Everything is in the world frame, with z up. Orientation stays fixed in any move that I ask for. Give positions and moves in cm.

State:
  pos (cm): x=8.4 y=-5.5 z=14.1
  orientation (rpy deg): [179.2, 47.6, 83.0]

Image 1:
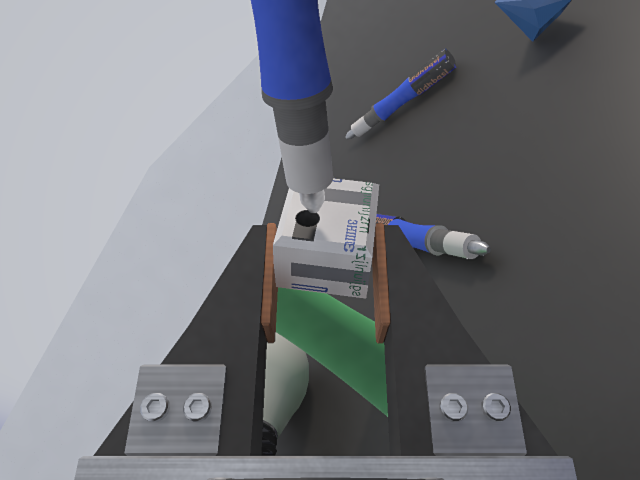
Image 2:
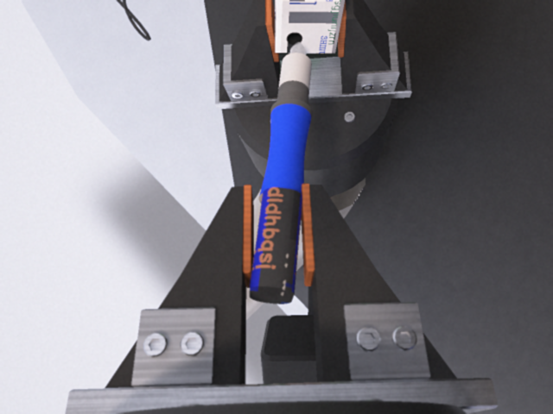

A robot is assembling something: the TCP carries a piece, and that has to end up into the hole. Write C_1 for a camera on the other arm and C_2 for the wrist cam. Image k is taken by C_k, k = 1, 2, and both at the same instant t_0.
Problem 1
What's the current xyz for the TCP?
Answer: x=8.4 y=-5.5 z=14.1
